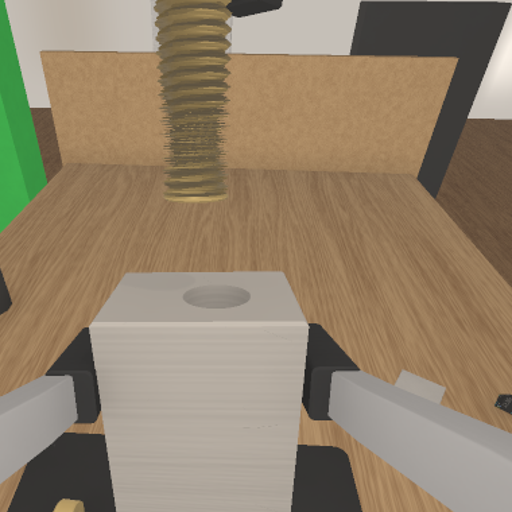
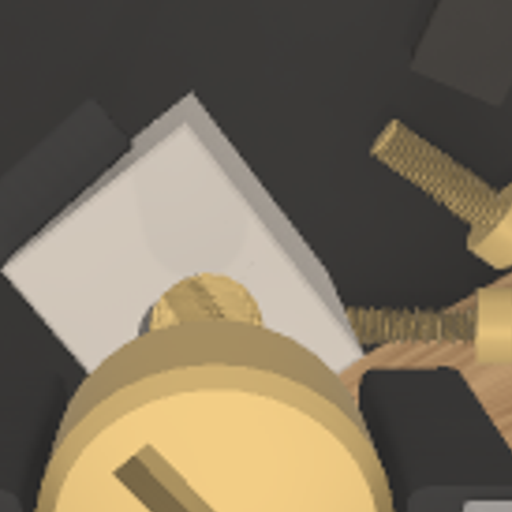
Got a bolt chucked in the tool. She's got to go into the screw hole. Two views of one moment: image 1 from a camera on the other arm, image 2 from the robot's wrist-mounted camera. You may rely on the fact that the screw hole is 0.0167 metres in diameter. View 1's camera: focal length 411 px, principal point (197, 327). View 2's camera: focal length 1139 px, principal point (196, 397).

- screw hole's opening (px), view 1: (216, 295)
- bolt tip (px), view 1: (196, 198)
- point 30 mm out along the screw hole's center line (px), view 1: (216, 164)
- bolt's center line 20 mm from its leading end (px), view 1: (194, 103)
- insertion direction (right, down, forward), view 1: [0.02, 0.91, 0.42]
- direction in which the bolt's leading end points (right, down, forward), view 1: [0.02, 0.91, 0.41]
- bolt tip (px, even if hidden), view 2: (206, 327)
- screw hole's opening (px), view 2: (189, 341)
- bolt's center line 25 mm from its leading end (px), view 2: (209, 385)
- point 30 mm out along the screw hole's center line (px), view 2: (185, 404)
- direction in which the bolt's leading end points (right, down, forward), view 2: [0.00, -0.33, 0.94]
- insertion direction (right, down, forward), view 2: [0.01, -0.33, 0.94]
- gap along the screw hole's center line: 22 mm
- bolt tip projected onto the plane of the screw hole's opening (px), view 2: (207, 290)
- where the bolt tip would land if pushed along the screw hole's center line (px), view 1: (198, 286)

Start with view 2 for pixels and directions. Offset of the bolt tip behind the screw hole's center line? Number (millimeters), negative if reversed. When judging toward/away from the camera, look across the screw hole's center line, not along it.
-8

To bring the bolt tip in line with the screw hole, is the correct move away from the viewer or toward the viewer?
away

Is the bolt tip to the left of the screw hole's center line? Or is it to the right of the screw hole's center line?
right

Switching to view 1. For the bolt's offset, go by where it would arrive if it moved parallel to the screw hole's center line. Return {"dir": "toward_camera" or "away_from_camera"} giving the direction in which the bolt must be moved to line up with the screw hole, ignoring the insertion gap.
{"dir": "toward_camera"}

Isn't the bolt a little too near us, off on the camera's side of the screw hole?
No
